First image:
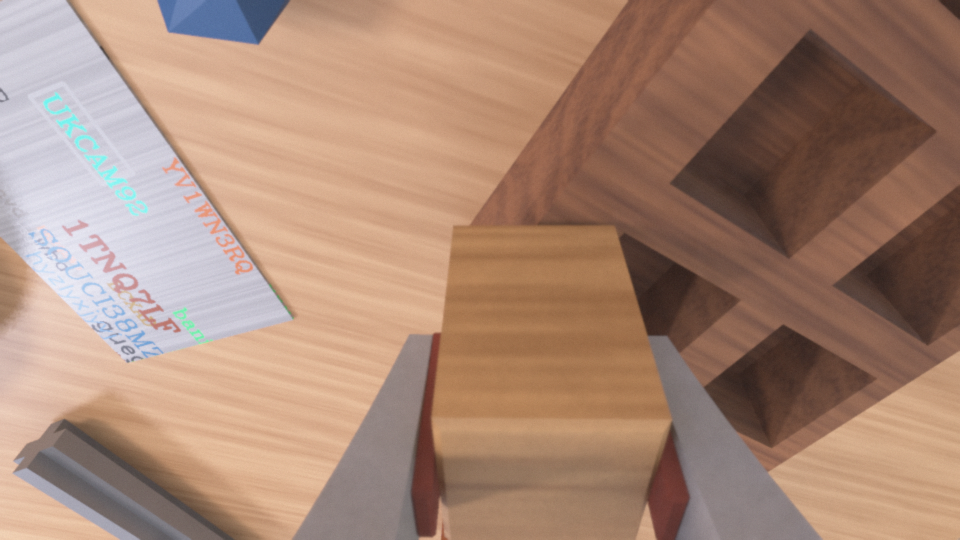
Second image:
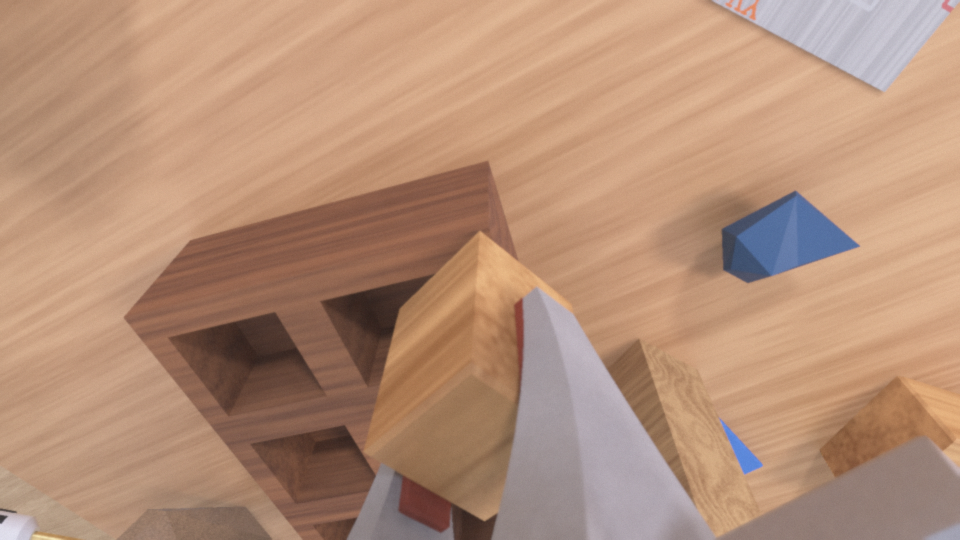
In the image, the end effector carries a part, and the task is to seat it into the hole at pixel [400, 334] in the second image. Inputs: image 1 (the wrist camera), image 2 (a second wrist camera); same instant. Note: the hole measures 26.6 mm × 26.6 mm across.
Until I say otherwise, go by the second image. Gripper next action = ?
Twist the part 32° clockwise, as seen from its back end. Shift the part 17.5 mm to the left and 11.2 mm further from the camera. Then push it straight in.
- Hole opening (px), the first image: [633, 317]
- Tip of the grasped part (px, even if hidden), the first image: [530, 283]
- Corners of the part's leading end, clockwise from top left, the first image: [459, 227], [607, 227], [591, 333], [464, 332]
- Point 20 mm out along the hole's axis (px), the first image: [658, 403]
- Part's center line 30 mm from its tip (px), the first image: [540, 427]
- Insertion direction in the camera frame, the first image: [0.02, -0.59, 0.81]
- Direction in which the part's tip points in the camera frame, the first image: [0.02, -0.61, 0.79]
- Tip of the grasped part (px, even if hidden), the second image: [485, 303]
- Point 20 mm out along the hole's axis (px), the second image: [387, 402]
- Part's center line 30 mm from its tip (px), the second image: [480, 409]
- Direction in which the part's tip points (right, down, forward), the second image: [0.03, -0.54, 0.84]
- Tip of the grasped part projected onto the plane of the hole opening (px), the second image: [485, 302]
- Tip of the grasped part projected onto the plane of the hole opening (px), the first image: [530, 282]
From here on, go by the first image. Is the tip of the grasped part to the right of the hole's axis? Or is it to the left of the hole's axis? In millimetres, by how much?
Left, 16.9 mm
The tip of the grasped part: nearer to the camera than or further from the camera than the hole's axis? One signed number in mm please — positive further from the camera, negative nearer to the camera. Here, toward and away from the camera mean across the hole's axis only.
-12.2
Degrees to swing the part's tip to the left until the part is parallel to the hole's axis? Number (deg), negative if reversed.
0
